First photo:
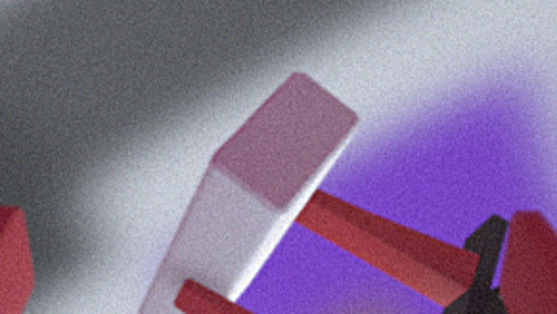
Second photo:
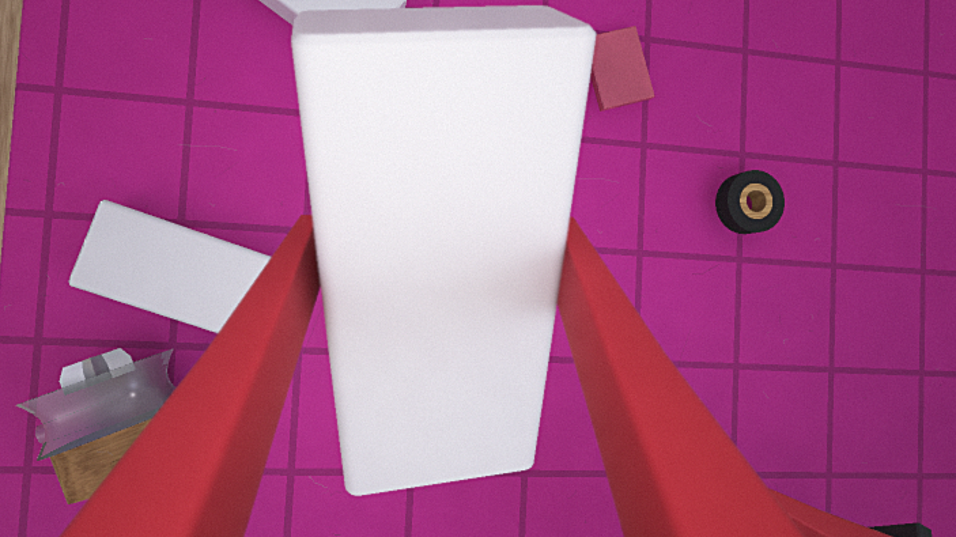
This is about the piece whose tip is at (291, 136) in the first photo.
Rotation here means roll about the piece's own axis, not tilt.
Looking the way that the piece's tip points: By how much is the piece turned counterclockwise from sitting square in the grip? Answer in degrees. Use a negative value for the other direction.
11
